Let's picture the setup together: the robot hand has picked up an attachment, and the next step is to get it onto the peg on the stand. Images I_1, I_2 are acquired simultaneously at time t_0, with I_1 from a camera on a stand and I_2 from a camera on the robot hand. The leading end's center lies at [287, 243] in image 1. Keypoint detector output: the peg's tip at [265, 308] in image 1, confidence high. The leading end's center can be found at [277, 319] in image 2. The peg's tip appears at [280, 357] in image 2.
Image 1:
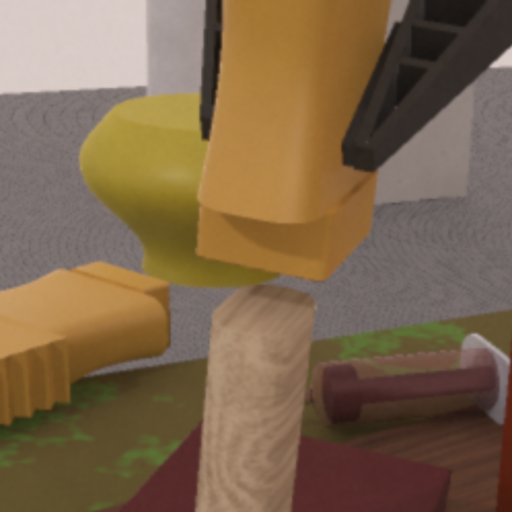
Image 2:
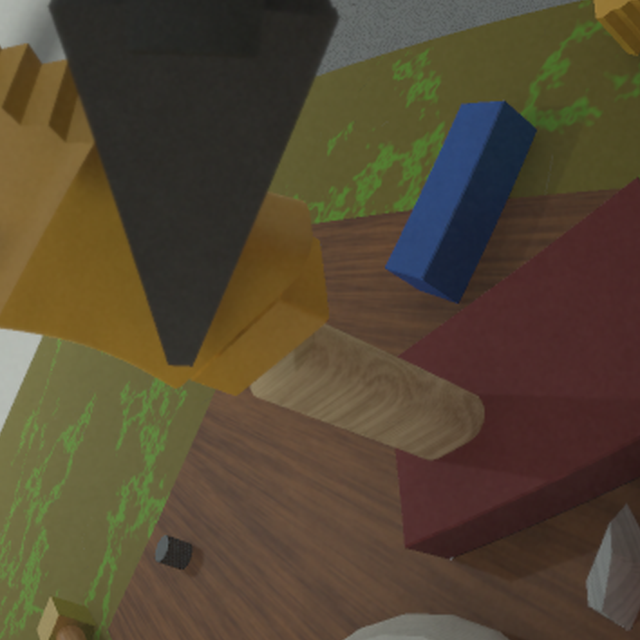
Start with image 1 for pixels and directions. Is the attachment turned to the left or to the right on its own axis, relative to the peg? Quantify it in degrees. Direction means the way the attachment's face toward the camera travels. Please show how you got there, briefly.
Across its leading end, its midline runs from [226, 231] to [349, 256]
Matched to the peg, that would run from [226, 231] to [349, 256]
So it's rolled about 0°
=> 0°
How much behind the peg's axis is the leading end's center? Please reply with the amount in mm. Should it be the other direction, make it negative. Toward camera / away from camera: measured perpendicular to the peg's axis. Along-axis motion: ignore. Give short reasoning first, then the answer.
Image 1: leading end at [287, 243], peg at [265, 308]
Image 2: leading end at [277, 319], peg at [280, 357]
Let g be the gap along the axis, d the offset away from image 1's camera, and s the offset to the right in image 1
s ≈ 2.5 mm
In image 1 it looks 11.1 mm out along the axis: 0.94 g + 0.34 d = 11.1
In image 2 it looks -6.9 mm across the axis (down is positive): -0.84 d + 0.54 s = -6.9
Solving: g = 8.3 mm, d = 9.8 mm
=> 9.8
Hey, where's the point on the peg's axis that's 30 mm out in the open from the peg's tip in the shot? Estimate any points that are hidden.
[284, 125]
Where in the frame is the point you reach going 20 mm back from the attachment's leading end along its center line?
[300, 124]
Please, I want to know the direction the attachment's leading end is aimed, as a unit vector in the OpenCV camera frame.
[-0.13, 0.88, 0.46]
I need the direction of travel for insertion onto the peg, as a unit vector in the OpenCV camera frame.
[-0.13, 0.88, 0.46]
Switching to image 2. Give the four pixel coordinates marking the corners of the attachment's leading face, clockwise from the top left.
[234, 319], [320, 236], [331, 320], [234, 398]
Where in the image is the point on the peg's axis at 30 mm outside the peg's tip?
[161, 310]
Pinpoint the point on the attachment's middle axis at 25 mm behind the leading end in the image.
[170, 276]
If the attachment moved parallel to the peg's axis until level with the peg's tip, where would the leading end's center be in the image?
[308, 333]
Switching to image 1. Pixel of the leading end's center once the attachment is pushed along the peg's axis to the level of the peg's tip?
[282, 290]
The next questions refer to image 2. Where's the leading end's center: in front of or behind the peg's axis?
In front
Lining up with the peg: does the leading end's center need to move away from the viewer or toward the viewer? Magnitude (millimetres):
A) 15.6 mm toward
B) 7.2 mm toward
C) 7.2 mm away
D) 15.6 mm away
C
